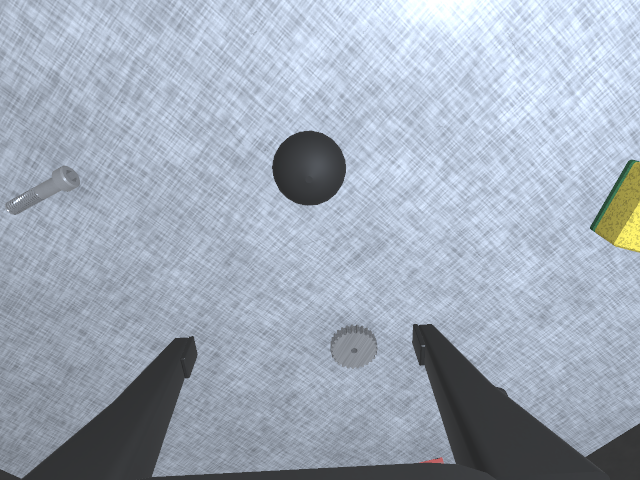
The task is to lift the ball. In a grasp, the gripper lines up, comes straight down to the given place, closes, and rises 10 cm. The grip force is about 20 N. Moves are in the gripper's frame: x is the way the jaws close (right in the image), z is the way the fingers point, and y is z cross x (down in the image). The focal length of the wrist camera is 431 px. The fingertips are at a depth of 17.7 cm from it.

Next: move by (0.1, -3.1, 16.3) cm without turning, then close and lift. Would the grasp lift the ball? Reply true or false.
true

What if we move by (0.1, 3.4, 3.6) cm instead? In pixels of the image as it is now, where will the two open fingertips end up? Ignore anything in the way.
(225, 351) and (396, 342)
